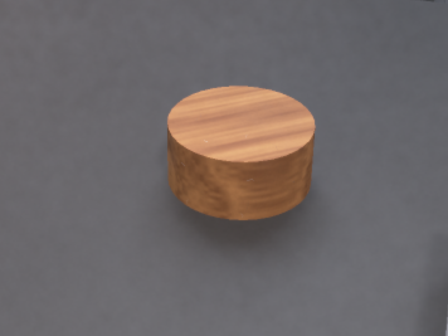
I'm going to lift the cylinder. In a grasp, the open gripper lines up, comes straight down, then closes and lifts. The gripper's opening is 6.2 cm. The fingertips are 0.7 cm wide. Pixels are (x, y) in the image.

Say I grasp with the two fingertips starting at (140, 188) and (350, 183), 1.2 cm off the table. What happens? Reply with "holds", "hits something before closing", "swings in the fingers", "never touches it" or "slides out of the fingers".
slides out of the fingers
